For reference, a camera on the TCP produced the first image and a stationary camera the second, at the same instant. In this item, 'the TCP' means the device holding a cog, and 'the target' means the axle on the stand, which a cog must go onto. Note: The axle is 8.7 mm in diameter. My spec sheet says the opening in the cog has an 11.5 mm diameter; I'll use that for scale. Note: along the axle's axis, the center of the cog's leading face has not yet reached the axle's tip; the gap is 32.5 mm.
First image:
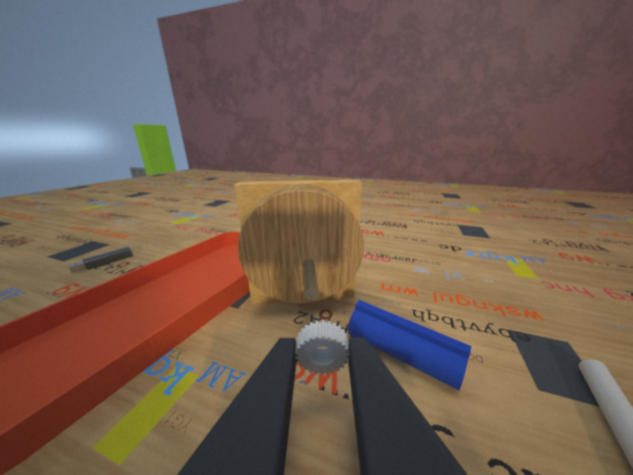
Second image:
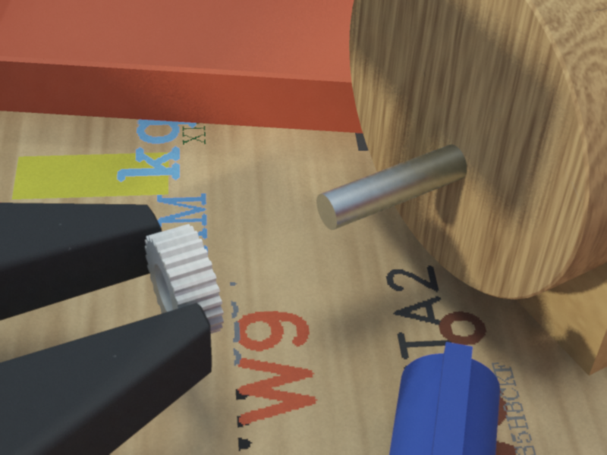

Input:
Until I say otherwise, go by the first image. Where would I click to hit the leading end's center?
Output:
[322, 340]
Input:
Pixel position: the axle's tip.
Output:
[312, 294]
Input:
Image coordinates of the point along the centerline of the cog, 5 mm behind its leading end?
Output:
[322, 348]
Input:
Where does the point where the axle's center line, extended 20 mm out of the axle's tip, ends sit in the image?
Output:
[314, 318]
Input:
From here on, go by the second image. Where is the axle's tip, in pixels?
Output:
[326, 212]
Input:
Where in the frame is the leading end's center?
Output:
[203, 277]
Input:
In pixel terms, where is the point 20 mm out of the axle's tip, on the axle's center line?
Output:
[248, 242]
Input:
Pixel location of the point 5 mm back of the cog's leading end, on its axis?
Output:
[181, 284]
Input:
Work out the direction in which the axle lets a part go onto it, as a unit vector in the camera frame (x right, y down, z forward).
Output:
[0.86, -0.34, 0.39]
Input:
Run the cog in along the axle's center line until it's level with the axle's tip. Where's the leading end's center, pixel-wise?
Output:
[332, 226]
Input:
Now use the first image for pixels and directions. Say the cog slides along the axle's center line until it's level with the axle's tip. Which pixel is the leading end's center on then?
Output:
[316, 297]
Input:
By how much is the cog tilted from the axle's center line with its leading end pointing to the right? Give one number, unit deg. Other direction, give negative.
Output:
6
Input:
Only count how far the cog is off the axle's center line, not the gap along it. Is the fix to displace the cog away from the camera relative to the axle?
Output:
No
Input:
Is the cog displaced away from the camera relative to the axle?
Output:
Yes
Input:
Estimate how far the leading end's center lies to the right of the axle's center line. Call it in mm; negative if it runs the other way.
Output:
2.5
